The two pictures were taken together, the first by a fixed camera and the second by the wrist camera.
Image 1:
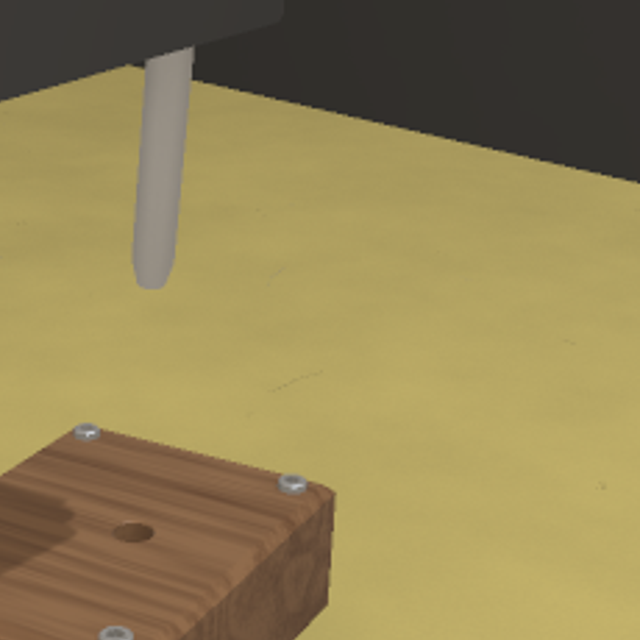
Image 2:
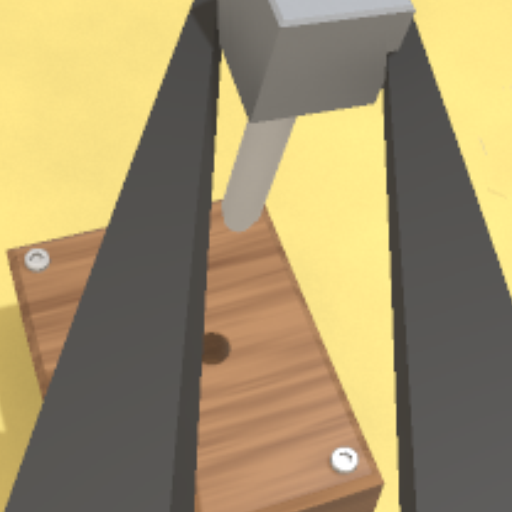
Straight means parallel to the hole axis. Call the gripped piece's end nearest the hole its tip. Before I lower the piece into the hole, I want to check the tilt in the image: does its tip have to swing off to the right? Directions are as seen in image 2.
Yes
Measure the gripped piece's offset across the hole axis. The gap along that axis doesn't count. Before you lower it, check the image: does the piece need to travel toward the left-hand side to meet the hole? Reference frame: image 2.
Yes
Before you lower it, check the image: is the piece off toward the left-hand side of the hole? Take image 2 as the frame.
No
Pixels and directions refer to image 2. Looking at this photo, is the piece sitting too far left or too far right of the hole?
It's sitting too far right.
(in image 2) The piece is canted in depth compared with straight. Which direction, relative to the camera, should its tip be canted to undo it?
Toward the camera
